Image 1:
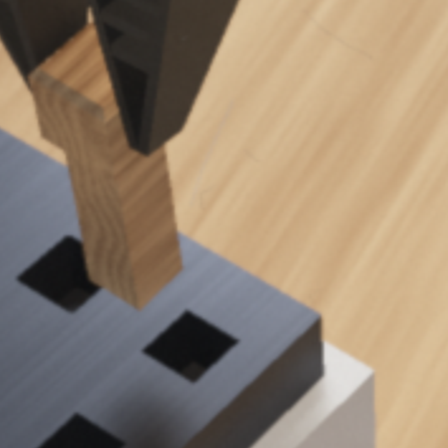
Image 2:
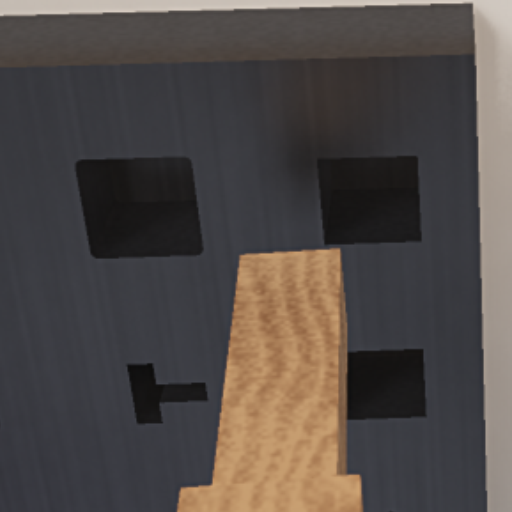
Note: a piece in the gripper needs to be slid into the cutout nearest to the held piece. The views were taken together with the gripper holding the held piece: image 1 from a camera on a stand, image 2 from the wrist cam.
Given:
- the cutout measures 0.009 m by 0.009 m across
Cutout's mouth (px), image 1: [190, 346]
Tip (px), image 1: [137, 275]
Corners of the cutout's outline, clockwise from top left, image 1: [140, 351], [187, 308], [240, 340], [193, 384]
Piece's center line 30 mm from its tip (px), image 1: [109, 116]
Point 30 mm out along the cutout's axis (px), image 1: [171, 179]
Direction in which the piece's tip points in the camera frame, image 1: [-0.02, 0.61, 0.79]
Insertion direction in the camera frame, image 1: [-0.02, 0.68, 0.73]
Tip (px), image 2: [295, 288]
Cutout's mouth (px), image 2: [370, 201]
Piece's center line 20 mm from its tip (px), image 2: [284, 460]
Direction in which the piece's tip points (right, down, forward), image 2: [-0.10, -0.52, 0.85]
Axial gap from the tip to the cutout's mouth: 11.1 mm
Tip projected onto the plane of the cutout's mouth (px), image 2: [306, 222]
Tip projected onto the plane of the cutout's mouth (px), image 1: [145, 334]
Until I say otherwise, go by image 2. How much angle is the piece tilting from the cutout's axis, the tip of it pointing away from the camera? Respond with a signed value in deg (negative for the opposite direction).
-4
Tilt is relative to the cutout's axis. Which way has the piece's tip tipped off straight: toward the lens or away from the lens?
Toward the lens, by 4°.
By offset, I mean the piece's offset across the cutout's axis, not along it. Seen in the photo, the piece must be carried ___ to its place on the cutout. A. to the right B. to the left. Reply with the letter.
A
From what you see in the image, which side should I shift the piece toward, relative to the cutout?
The right
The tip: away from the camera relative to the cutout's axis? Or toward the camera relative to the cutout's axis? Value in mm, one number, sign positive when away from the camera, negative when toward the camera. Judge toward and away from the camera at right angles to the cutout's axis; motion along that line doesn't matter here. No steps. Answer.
3.0
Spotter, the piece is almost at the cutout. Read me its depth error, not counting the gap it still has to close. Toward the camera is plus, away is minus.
-3.0 mm
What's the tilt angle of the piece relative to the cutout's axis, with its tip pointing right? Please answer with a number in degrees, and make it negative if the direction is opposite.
-4
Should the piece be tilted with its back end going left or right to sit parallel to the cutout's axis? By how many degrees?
Left, 4 degrees
